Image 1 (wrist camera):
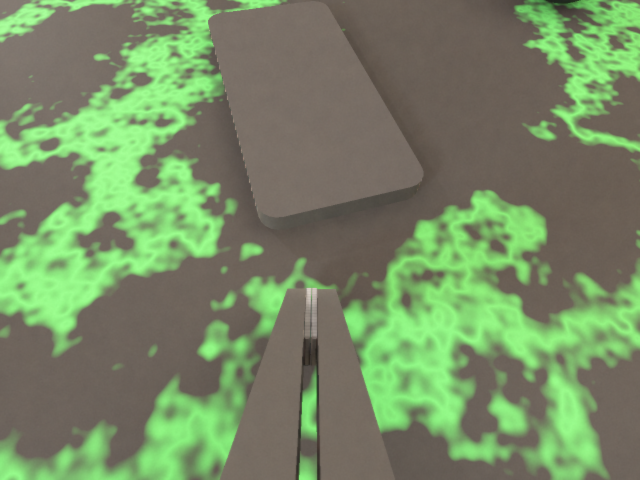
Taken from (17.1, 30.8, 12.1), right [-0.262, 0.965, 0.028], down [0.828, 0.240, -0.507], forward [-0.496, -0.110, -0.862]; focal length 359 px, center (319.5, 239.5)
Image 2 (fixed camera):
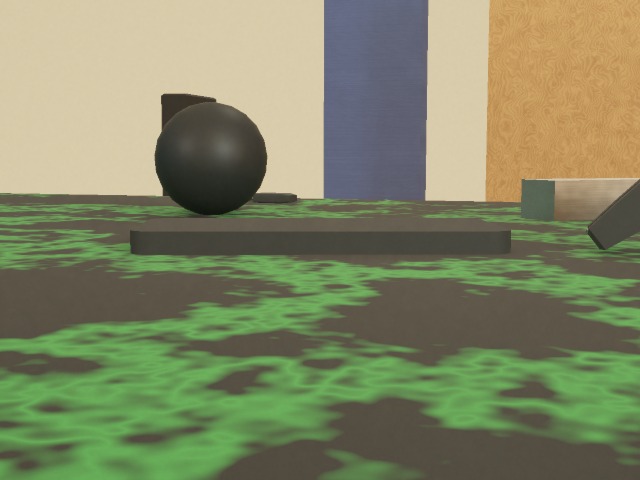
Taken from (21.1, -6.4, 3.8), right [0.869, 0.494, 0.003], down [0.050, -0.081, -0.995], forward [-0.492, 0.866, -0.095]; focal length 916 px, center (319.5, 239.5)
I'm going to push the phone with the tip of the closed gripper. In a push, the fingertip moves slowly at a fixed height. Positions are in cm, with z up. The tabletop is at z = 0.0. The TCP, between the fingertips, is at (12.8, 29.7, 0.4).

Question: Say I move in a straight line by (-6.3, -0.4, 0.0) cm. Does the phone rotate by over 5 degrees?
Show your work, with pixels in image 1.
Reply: The push goes from (311, 299) to (343, 164).
In image 1, it goes mostly up.
The center of mass is at (299, 92).
The push's line passes right of the center of mass.
Pushing up, right of the center of mass, turns it counterclockwise.
Answer: Yes
